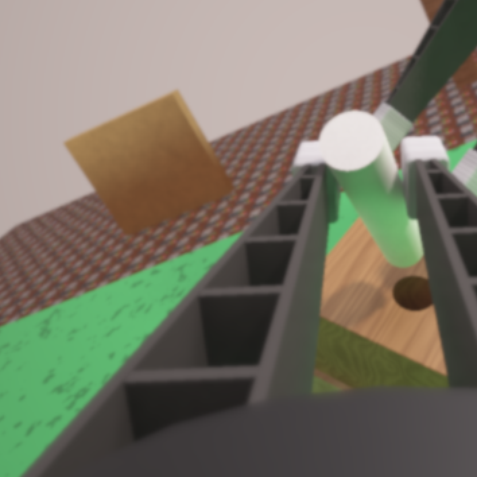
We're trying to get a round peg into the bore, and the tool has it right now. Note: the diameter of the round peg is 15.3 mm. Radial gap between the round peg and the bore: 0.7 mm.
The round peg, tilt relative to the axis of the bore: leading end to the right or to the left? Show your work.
Leading end at (403, 246)
50 mm back along its center line: (376, 191)
If it were straight, that would be at (402, 128)
The difference has a component of 23.8 px to the left
At about 3.43 px/mm, that's 23.8 / 3.43 = 6.9 mm
Its rear end leans asin(6.9 / 50) = 8° that way, so its leading end points to the right
Answer: Right

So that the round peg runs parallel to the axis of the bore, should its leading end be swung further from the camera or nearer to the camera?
Nearer

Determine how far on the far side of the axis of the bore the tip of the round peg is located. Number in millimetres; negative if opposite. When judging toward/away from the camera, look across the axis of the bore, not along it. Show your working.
Leading end at (403, 246), bore at (414, 292)
Gap along the axis ≈ 22.7 mm
Pushed straight in, it lands at (403, 289)
Its miss has a component of 2.9 px further from the camera
Scale that way ≈ 2.14 px/mm
Offset = 2.9 / 2.14 = 1.4 mm
Answer: 1.4

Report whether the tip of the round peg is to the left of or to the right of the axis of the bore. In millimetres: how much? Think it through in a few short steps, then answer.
Leading end at (403, 246), bore at (414, 292)
Gap along the axis ≈ 22.7 mm
Pushed straight in, it lands at (403, 289)
Its miss has a component of 11.1 px to the left
Scale that way ≈ 2.68 px/mm
Offset = 11.1 / 2.68 = 4.1 mm
Answer: 4.1 mm left
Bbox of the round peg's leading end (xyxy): [382, 225, 424, 267]
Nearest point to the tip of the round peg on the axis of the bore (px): (414, 249)
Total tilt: 29°
